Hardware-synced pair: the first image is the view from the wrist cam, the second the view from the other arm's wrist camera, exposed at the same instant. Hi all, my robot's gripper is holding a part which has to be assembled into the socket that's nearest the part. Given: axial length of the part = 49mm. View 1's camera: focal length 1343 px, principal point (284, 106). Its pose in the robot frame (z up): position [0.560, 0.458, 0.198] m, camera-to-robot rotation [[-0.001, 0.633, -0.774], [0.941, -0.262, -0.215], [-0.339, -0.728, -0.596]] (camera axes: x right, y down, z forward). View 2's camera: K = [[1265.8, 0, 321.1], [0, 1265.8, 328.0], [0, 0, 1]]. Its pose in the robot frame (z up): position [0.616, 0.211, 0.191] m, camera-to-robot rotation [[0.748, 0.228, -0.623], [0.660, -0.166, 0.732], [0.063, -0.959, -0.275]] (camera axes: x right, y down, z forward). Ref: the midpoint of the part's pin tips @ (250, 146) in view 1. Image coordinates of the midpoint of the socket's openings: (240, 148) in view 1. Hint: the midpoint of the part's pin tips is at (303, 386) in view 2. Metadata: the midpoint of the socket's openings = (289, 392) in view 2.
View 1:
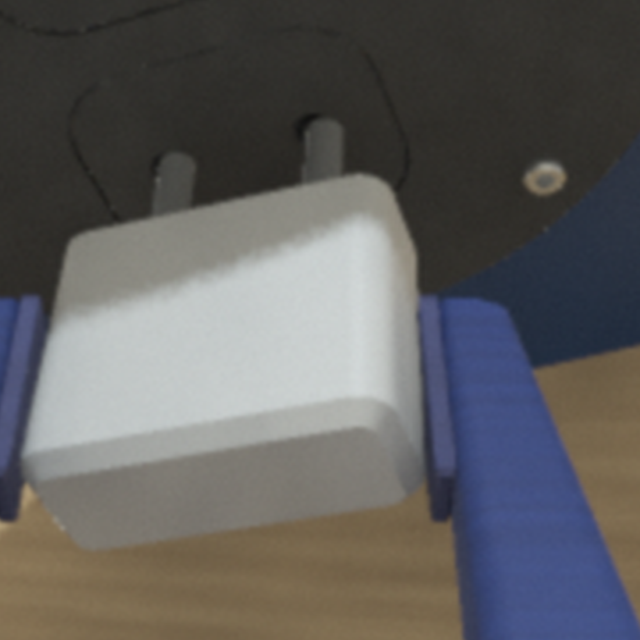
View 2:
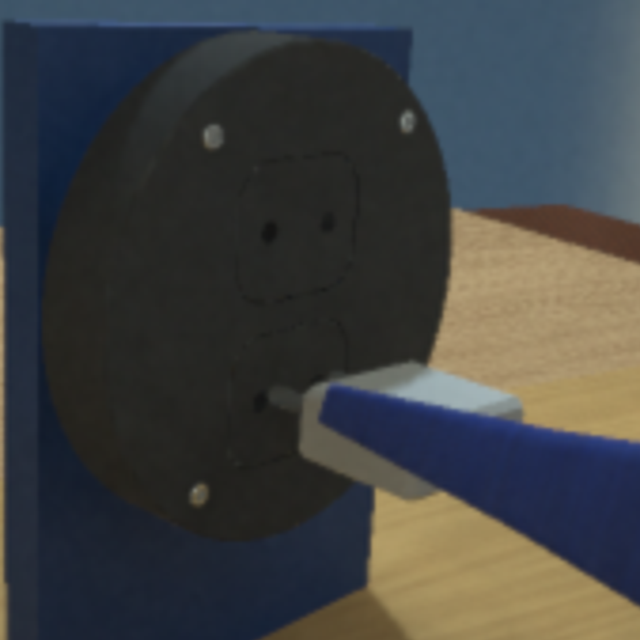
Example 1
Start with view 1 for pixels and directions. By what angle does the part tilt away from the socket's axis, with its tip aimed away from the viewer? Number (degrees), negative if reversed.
-1.1
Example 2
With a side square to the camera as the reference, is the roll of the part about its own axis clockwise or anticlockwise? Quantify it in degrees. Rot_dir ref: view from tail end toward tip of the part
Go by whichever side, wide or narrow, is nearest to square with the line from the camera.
anticlockwise, 23.5°
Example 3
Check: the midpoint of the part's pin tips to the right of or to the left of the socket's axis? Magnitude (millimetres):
right, 1.2 mm
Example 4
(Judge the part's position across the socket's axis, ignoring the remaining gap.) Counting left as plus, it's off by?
-1.2 mm
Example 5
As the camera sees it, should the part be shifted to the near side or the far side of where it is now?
the far side
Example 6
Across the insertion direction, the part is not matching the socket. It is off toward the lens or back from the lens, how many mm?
Toward the lens, 2.4 mm.
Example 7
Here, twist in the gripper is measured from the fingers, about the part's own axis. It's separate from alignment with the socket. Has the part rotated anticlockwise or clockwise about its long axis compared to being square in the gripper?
anticlockwise
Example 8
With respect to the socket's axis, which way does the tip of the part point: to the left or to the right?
right
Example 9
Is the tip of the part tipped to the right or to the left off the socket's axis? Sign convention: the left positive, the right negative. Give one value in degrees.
-2.3
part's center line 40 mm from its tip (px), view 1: (225, 417)
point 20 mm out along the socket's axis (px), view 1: (235, 265)
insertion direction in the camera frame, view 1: [0.00, -0.63, 0.77]
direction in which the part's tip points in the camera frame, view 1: [0.04, -0.65, 0.76]
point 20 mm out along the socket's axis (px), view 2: (356, 416)
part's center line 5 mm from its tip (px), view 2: (319, 392)
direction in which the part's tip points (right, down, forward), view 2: [-0.72, -0.24, 0.65]
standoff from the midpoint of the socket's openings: 2.3 mm
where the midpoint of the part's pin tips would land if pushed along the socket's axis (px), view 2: (296, 384)
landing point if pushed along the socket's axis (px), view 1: (250, 134)
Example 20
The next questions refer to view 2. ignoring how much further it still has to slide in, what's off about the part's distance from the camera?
it's too far
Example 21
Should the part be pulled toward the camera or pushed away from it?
pulled
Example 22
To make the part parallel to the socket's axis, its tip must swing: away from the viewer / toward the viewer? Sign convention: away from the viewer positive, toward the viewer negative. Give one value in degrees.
-2.3
